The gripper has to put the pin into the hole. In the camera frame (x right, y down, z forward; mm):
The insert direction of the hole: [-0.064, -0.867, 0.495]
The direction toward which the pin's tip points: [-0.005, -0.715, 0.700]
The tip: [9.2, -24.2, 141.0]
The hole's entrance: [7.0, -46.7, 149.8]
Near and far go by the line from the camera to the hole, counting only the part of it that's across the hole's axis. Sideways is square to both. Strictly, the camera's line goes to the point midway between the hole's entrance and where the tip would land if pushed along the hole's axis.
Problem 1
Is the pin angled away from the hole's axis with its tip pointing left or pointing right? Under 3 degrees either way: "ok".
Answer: ok
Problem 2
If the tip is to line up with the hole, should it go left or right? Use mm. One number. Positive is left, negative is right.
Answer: 0.1
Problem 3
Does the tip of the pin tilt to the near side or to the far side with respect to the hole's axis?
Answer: far side
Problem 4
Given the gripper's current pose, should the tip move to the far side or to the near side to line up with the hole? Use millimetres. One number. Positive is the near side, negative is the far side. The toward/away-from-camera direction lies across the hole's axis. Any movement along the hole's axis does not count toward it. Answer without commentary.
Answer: 3.6
